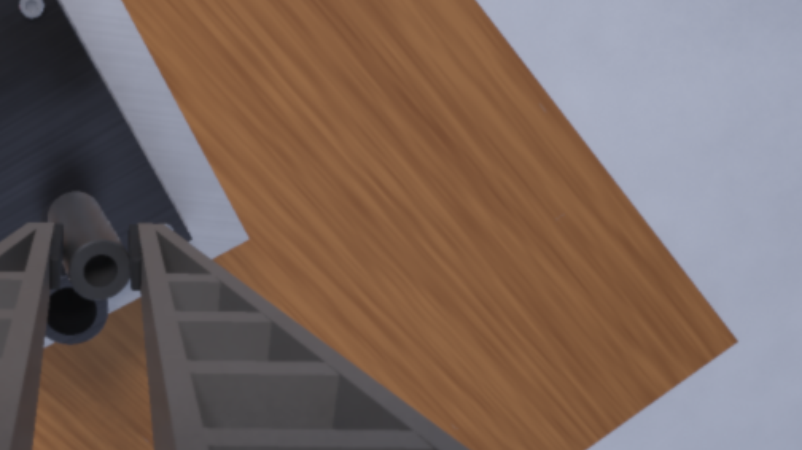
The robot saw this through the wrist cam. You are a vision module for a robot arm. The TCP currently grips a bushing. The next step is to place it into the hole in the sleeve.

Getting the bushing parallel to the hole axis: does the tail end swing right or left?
left
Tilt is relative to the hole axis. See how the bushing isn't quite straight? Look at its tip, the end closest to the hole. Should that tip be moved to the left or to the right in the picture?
Right
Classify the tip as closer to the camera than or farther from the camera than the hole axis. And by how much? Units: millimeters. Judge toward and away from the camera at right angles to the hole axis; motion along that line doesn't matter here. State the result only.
closer, 21 mm
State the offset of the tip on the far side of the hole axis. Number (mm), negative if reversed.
-21
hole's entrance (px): (70,311)
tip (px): (74,218)
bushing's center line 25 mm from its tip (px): (100,270)
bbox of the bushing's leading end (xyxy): [47, 191, 101, 243]
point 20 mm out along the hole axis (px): (71,362)
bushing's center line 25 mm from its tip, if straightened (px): (76,274)
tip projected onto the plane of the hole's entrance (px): (74,204)
